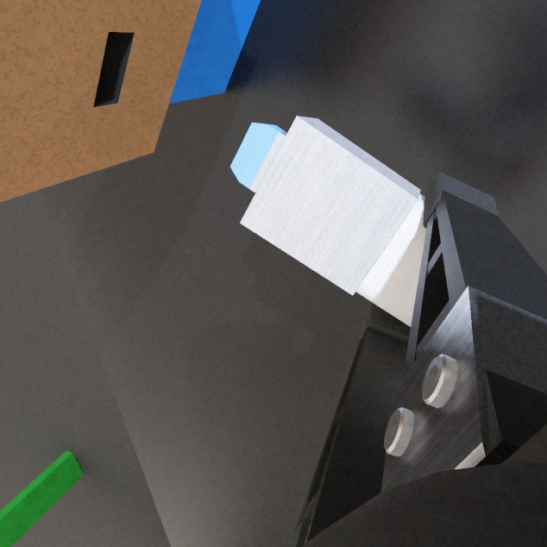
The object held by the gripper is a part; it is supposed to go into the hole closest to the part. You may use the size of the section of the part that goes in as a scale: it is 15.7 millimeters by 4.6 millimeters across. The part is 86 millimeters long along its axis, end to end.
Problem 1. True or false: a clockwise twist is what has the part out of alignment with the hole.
True
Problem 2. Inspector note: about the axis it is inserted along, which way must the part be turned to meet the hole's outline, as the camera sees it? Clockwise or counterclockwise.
counterclockwise
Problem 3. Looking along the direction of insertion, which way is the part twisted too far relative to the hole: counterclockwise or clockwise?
clockwise
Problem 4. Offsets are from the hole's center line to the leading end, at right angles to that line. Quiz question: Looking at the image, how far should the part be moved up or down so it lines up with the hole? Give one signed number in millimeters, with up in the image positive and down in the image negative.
-4.8 mm
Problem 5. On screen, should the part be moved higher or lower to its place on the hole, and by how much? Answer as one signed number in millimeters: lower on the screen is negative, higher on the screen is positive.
-4.8 mm
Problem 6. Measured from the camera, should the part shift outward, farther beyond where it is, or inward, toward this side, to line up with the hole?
Inward
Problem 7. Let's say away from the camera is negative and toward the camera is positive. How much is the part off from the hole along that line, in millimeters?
-5.8 mm
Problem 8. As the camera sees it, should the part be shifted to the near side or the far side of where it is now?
the near side
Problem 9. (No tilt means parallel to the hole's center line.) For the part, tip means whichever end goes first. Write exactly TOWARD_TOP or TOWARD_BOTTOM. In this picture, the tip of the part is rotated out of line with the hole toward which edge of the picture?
TOWARD_BOTTOM
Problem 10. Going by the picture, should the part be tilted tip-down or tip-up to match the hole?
tip-up
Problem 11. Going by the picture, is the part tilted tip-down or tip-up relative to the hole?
tip-down
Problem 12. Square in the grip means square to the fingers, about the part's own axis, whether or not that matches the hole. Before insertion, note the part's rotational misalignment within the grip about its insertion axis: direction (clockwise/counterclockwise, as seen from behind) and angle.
Clockwise, 15°
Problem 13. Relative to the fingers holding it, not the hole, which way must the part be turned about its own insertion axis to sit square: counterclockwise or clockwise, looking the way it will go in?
Counterclockwise
